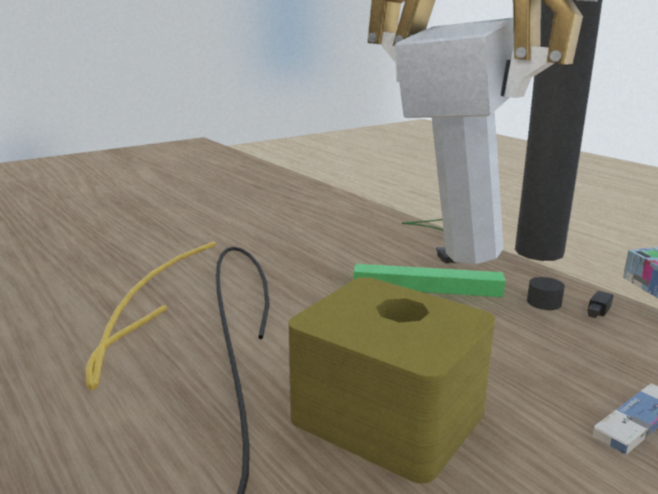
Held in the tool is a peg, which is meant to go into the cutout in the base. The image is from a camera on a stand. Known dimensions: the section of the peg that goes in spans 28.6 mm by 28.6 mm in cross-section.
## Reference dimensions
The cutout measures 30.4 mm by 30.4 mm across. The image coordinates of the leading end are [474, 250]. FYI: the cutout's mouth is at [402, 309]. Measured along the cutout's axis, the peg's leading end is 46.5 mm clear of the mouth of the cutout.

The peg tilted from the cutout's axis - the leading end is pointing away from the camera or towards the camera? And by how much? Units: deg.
away, 6°
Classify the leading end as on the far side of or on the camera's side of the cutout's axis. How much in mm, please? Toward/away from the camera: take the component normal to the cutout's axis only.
camera's side, 12.0 mm
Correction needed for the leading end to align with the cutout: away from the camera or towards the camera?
away
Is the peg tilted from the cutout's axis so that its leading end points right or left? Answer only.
right
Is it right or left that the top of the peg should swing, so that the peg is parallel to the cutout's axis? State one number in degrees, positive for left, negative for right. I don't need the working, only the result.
-10
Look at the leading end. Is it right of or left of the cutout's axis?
right
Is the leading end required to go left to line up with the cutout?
yes
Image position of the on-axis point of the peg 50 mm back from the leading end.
[467, 165]
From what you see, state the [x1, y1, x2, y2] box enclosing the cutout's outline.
[376, 298, 428, 322]
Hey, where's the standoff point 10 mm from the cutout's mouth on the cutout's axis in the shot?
[403, 295]
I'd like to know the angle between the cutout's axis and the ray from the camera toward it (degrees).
63°
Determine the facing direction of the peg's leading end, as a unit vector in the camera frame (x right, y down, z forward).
[0.18, 0.89, 0.42]
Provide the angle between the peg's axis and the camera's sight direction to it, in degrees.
63°
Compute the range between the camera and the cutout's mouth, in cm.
38.0 cm
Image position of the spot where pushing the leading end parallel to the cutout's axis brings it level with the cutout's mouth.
[466, 325]
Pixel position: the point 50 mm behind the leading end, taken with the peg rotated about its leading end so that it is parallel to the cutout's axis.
[483, 162]
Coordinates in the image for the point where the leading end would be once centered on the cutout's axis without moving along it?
[406, 238]
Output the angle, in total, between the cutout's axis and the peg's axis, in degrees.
11°
